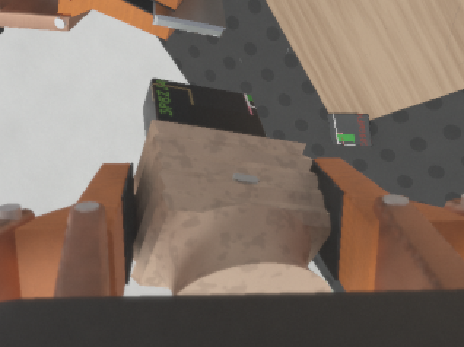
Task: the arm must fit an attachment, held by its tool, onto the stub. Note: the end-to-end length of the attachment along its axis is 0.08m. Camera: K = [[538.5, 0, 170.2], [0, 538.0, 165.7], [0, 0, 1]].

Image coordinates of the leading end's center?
(197, 102)
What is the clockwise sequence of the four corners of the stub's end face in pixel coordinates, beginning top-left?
(157, 19), (222, 31), (220, 36), (156, 24)
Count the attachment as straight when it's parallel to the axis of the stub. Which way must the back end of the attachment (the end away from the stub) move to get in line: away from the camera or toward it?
Away from the camera
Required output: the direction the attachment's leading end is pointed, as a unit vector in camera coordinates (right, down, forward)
[-0.10, -0.67, 0.73]
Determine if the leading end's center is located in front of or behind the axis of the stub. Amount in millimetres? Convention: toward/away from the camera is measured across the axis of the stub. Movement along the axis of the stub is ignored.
6.3 mm behind
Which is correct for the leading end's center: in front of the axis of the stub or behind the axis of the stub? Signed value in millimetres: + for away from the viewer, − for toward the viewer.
6.3
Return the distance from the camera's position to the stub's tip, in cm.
19.7 cm
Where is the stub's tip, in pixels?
(189, 28)
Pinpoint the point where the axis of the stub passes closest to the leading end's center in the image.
(193, 88)
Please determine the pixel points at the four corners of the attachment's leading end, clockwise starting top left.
(151, 76), (252, 95), (238, 125), (141, 109)
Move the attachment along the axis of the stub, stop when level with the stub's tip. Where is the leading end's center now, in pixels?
(193, 42)
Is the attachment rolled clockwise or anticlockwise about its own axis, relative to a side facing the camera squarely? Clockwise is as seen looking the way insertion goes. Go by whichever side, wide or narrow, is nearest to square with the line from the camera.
clockwise
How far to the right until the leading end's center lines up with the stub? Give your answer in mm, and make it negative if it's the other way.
-1.1
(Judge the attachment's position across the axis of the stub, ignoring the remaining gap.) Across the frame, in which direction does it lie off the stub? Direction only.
right
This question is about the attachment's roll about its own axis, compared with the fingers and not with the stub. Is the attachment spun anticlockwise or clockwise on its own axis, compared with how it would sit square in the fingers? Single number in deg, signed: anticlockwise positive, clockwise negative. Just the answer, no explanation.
-17
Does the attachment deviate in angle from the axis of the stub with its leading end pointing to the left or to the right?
left
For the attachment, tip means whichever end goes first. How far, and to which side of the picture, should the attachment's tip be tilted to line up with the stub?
6° to the right
